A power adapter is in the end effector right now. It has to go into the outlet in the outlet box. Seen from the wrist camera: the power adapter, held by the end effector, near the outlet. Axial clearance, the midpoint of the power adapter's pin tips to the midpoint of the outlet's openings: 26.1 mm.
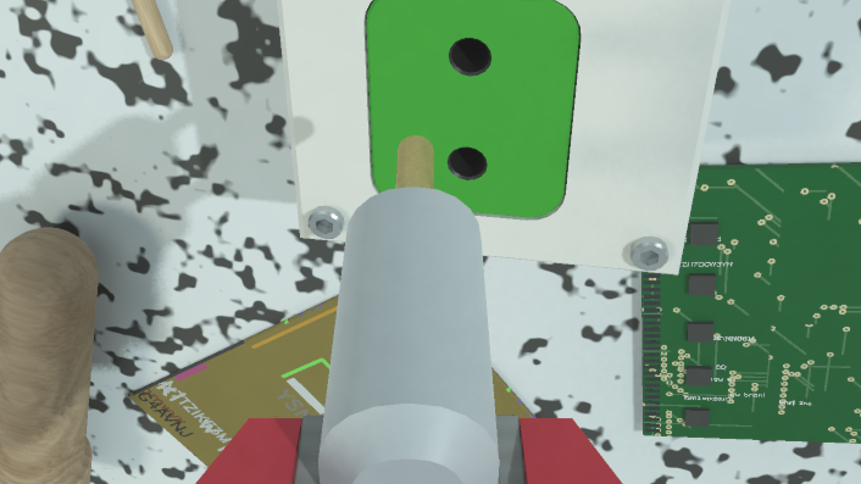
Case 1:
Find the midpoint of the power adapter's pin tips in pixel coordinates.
(416, 210)
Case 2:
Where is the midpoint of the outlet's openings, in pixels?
(468, 112)
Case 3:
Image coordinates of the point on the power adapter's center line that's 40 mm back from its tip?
(411, 468)
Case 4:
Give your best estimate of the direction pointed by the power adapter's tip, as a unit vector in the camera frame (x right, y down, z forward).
[0.00, -0.52, 0.85]
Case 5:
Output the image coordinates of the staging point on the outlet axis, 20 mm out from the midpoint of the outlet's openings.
(451, 188)
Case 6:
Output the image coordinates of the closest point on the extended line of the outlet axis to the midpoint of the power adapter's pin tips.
(445, 216)
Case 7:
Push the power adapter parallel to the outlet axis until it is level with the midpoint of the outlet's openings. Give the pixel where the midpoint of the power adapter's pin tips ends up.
(444, 107)
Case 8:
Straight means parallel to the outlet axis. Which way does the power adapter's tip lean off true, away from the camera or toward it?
Away
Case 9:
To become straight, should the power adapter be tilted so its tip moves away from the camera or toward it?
It should be tilted so its tip moves toward the camera.
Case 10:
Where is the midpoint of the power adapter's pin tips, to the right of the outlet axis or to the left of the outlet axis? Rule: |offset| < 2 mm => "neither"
left
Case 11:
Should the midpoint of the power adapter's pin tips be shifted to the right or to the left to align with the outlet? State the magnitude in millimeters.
right, 3.8 mm
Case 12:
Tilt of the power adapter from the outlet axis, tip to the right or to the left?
left
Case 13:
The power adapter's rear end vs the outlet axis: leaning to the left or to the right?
right
